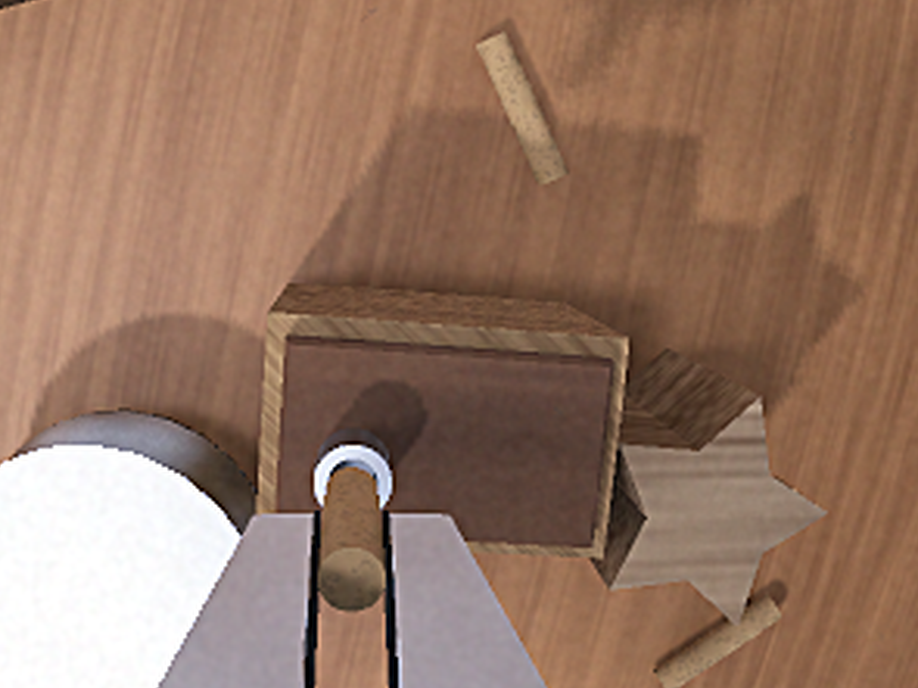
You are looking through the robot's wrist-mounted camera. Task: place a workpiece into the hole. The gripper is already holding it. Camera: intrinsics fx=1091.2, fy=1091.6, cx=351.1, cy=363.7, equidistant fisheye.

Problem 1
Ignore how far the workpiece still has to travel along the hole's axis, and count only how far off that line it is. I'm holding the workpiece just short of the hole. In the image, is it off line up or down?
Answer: up
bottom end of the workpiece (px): (351, 493)
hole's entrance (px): (352, 483)
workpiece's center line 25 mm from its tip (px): (351, 566)
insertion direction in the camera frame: [0.00, -0.16, 0.99]
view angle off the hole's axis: 15 degrees
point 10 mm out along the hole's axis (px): (353, 504)
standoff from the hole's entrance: 19.0 mm
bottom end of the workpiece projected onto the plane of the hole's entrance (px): (351, 453)
